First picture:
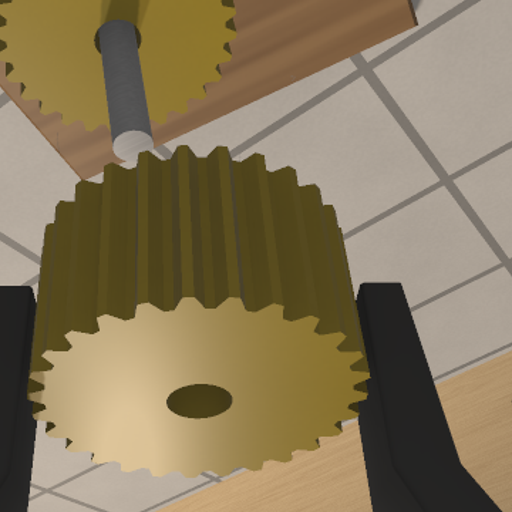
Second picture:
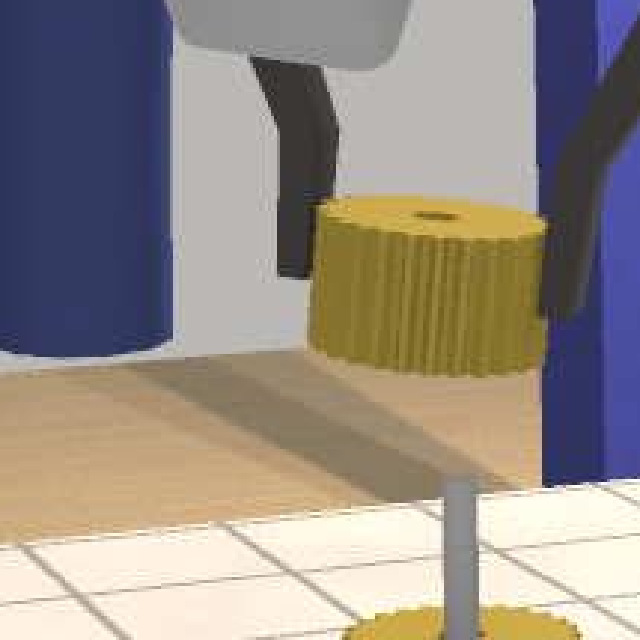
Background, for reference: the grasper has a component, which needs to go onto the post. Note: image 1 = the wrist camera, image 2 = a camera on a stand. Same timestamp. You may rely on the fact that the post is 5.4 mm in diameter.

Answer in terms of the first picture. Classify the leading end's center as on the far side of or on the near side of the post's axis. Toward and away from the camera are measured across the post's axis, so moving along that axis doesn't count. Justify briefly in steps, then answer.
The first picture: leading end at (193, 258), post at (133, 146)
The second picture: leading end at (425, 349), post at (459, 478)
Let g be the gap along the axis, d the offset away from the first picture's camera, and s the offset to the right in the first picture
s ≈ 5.1 mm
In the first picture it looks 14.0 mm out along the axis: 0.67 g + 0.74 d - 0.03 s = 14.0
In the second picture it looks 18.9 mm out along the axis: 0.98 g + 0.21 d + 0.04 s = 18.9
Solving: g = 18.6 mm, d = 2.3 mm
Answer: far side
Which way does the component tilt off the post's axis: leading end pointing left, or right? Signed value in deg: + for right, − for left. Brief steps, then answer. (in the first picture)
Leading end at (193, 258)
20 mm back along its center line: (199, 401)
If it were straight, that would be at (219, 401)
The difference has a component of 20.1 px left
At about 9.46 px/mm, that's 20.1 / 9.46 = 2.1 mm
Its rear end leans asin(2.1 / 20) = 6° that way, so its leading end points right
Answer: 6
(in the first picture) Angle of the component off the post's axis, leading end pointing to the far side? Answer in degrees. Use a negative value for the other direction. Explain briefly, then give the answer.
If it were straight, the component would be seen about 50° from end-on
It's seen about 49° from end-on
Its rear end leans 50 - 49 = 1° to the near side, so its leading end points to the far side
Answer: 1
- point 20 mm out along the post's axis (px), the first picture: (149, 262)
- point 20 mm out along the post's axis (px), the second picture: (456, 343)
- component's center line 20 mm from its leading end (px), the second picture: (436, 216)
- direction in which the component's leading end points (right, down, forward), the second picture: [-0.08, 1.00, 0.04]
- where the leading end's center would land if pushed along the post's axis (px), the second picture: (427, 474)
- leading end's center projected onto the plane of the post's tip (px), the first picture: (173, 152)
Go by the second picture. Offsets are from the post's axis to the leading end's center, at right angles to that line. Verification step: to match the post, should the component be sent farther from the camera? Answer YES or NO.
NO
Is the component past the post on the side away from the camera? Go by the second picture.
Yes
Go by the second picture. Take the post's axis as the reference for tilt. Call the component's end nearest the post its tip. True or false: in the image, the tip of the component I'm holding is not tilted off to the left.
False
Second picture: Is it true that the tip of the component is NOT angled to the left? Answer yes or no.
no
